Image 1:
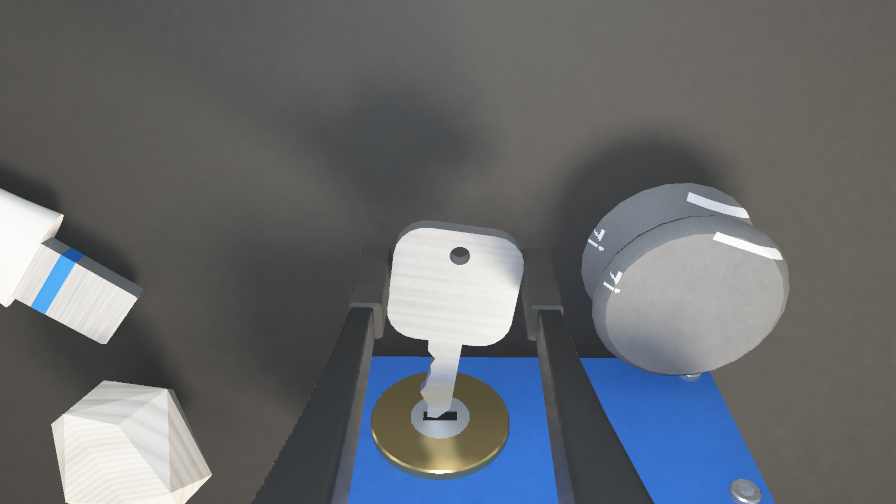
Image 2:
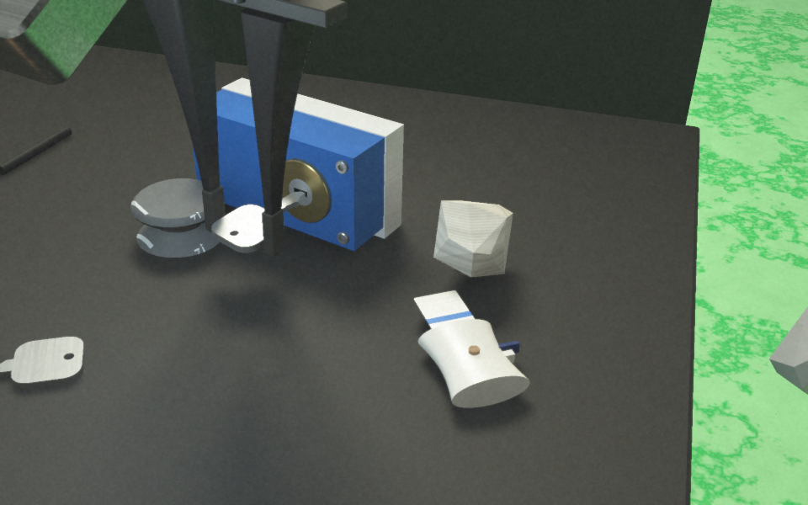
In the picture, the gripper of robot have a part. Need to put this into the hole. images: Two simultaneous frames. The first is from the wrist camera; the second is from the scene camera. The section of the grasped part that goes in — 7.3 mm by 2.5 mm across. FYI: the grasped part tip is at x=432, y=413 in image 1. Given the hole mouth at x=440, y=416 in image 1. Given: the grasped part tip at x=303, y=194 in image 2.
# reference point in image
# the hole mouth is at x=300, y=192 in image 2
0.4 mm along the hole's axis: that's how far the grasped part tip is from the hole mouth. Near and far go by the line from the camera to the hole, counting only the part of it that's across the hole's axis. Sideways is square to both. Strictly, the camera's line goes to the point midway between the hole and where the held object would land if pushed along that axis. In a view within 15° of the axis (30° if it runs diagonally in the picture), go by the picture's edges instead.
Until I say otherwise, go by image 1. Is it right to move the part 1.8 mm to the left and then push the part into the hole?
No. That move goes the wrong way. Tilt the part's rear end 8° to the left and 4° toward the viewer, pivoting on its tip. Move the part 1.8 mm to the right. Then slide it straight in.
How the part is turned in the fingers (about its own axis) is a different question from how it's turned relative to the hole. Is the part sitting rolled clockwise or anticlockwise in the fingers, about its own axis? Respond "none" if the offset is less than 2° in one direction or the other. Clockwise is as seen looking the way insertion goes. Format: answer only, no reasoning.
none
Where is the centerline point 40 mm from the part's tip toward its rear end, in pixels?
x=458, y=258
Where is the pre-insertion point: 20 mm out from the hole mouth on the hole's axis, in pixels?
x=439, y=347
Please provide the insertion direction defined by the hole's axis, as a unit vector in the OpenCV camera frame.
[0.00, 0.85, 0.53]
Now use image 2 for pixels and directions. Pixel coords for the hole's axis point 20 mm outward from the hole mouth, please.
x=273, y=211
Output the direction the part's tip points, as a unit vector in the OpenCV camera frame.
[0.64, -0.47, 0.61]
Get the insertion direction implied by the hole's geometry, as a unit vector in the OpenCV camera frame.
[0.52, -0.46, 0.72]
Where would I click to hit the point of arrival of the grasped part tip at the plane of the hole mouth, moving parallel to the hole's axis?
x=303, y=194
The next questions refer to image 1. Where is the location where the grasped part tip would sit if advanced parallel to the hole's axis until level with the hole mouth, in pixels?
x=432, y=414
